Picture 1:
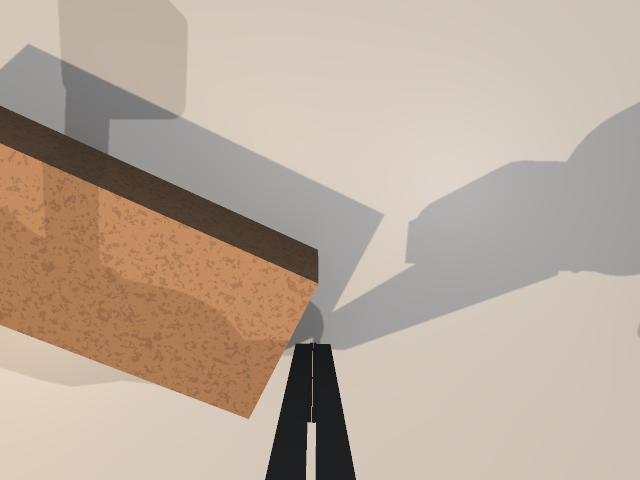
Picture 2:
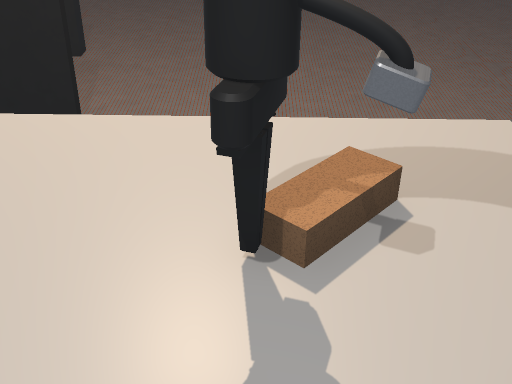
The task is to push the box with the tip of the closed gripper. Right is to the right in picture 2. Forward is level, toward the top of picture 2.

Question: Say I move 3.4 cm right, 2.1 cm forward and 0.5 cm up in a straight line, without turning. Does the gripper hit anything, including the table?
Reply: Yes.
